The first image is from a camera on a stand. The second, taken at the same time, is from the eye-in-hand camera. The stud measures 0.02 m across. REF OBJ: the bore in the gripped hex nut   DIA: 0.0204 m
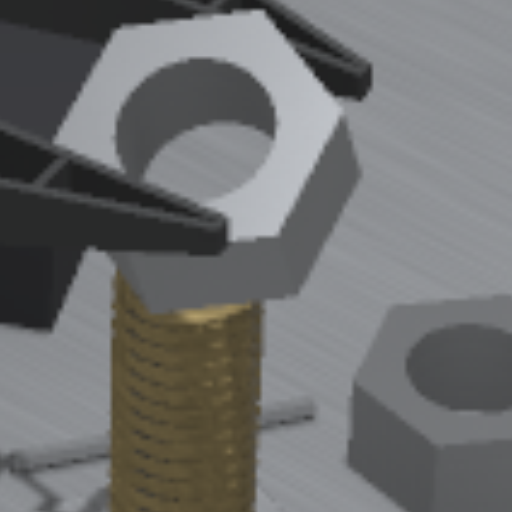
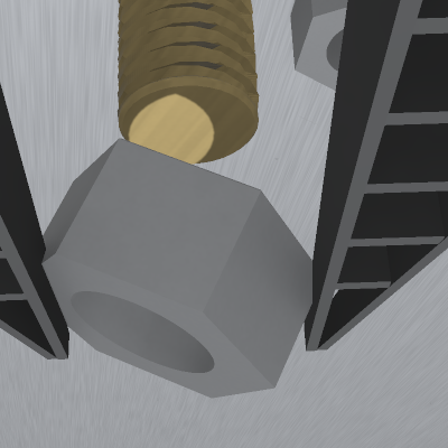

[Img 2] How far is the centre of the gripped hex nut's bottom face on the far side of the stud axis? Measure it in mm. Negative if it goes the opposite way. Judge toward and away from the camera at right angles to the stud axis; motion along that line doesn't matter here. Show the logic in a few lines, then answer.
Img 2: leading end at (196, 225), stud at (188, 127)
Img 1: leading end at (217, 193), stud at (189, 269)
Let g be the gap along the axis, d the offset away from img 2's camera, and s the offset to the right in img 2
s ≈ 0.6 mm
In img 2 it looks 13.0 mm out along the axis: 0.82 g + 0.58 d = 13.0
In img 1 it looks 3.3 mm across the axis (right is positive): 0.87 d + 0.49 s = 3.3
Solving: g = 13.4 mm, d = 3.5 mm
=> +3.5
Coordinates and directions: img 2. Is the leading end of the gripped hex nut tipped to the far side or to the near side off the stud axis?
Near side
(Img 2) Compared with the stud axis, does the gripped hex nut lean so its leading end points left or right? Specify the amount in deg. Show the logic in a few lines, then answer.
Leading end at (196, 225)
10 mm back along its center line: (165, 288)
If it were straight, that would be at (198, 293)
The difference has a component of 33.2 px left
At about 7.64 px/mm, that's 33.2 / 7.64 = 4.3 mm
Its rear end leans asin(4.3 / 10) = 25° that way, so its leading end points right
=> Right, 25°
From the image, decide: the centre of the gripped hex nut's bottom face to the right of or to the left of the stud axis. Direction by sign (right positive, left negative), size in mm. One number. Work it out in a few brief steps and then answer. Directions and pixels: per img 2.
Leading end at (196, 225), stud at (188, 127)
Gap along the axis ≈ 13.5 mm
Pushed straight on, it lands at (193, 141)
Its miss has a component of 4.5 px right
Scale that way ≈ 7.22 px/mm
Offset = 4.5 / 7.22 = 0.6 mm
=> +0.6
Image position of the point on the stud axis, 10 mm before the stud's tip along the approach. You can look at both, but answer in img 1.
(191, 208)
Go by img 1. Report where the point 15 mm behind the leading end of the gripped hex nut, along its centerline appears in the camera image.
(198, 137)
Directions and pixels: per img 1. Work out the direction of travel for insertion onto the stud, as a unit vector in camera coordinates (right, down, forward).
[-0.02, 0.83, 0.56]
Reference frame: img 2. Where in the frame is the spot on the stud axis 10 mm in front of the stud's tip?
(190, 190)
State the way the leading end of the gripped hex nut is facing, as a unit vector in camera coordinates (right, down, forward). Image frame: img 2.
[0.40, -0.86, 0.32]
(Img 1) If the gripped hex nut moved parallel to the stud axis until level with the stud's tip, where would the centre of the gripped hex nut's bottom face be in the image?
(214, 276)
